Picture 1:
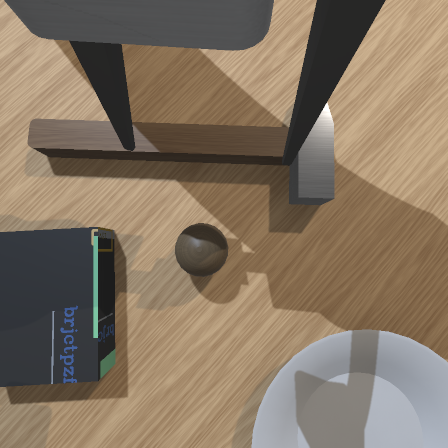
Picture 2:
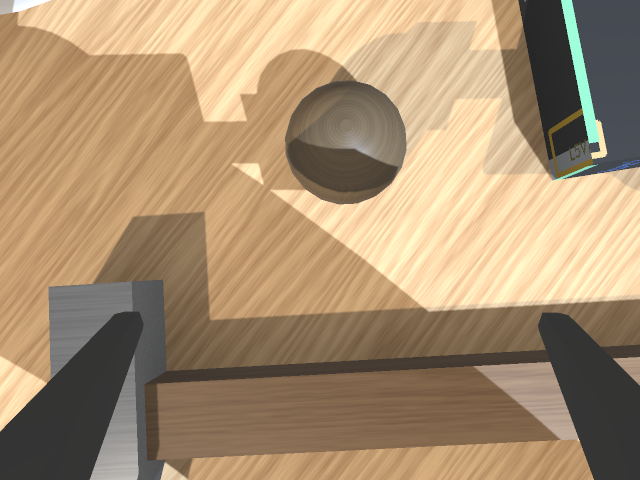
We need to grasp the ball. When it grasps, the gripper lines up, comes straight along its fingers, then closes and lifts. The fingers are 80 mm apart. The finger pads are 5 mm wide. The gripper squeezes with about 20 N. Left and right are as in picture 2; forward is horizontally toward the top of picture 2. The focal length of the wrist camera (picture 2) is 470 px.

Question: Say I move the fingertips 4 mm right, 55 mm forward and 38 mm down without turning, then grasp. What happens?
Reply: It slips out of the fingers as they lift.
